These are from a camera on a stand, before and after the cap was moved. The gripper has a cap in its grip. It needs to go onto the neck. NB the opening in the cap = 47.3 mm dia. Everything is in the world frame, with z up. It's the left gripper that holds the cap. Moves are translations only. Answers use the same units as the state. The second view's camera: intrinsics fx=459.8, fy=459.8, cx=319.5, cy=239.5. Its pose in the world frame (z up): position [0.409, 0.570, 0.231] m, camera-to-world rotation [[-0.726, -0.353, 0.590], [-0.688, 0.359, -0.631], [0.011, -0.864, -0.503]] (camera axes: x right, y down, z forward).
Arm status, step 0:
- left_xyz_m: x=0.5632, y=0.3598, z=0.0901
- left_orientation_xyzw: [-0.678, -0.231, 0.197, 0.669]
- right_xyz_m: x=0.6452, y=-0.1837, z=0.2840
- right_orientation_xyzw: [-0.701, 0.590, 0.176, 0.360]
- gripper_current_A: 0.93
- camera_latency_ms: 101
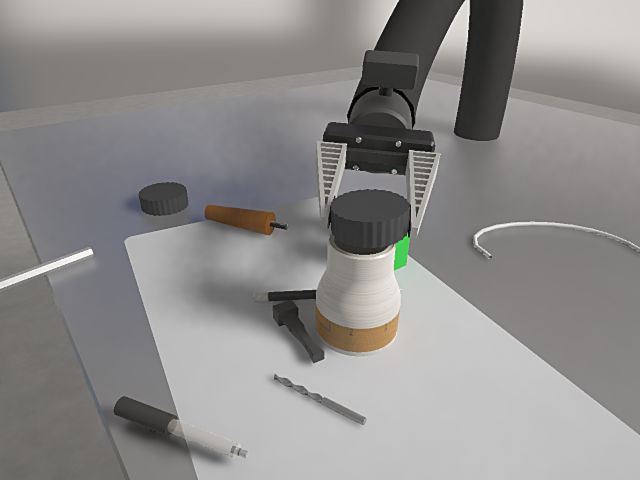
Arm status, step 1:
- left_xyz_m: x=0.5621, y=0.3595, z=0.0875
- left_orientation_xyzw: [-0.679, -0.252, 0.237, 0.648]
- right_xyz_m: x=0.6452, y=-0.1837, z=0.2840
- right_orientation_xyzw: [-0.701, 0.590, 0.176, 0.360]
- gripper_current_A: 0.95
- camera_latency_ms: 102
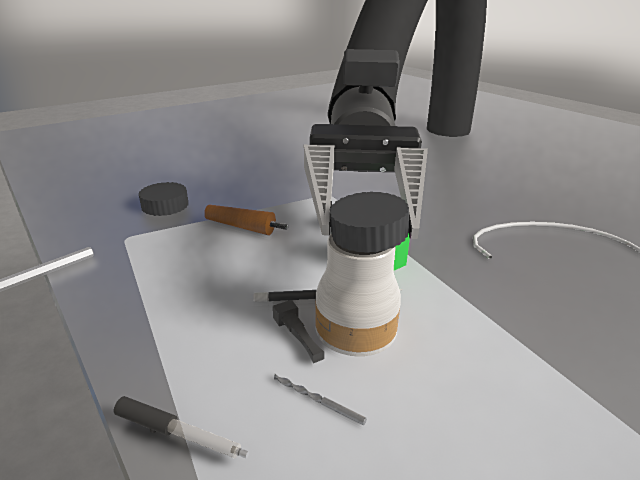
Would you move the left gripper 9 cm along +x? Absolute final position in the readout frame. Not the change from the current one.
x=0.6521, y=0.3595, z=0.0875
